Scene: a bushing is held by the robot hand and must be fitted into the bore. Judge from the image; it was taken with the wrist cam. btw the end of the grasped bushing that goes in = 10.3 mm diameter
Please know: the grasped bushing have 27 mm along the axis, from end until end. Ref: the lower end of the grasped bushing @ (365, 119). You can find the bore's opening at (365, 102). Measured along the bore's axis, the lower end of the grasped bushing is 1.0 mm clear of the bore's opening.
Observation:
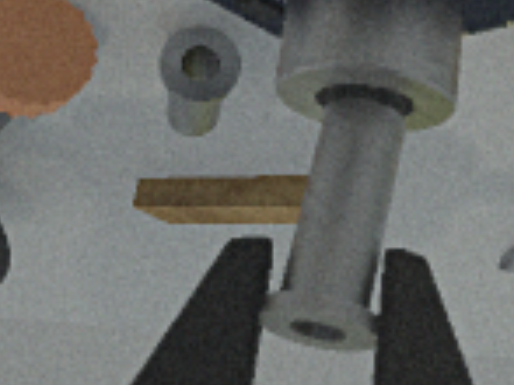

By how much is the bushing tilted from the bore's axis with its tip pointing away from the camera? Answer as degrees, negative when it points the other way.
+8
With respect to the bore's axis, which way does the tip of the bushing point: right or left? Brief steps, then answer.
Tip at (365, 119)
20 mm back along its center line: (331, 271)
If it were straight, that would be at (346, 280)
The difference has a component of 16.2 px left
At about 8.67 px/mm, that's 16.2 / 8.67 = 1.9 mm
Its rear end leans asin(1.9 / 20) = 5° that way, so its tip points right
Answer: Right
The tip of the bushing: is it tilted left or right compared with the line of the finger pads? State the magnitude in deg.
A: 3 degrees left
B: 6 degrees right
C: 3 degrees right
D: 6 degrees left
B
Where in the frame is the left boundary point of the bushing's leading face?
(325, 110)
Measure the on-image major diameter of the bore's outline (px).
100
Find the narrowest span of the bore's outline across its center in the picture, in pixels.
35
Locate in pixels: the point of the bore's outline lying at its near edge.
(367, 84)
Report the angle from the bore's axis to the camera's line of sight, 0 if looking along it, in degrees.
70
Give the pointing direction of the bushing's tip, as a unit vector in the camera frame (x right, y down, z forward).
[0.17, -0.84, 0.52]
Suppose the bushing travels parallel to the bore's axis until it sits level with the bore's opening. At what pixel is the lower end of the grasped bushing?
(366, 111)
